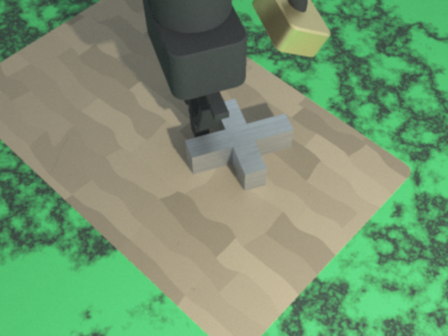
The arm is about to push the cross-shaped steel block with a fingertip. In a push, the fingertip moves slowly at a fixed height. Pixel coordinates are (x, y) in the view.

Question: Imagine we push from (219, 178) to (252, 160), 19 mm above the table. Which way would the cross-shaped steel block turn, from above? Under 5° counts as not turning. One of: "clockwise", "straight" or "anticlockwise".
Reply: anticlockwise

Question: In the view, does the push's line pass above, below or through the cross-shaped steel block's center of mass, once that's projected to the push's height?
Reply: Below it

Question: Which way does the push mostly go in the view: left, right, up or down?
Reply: right
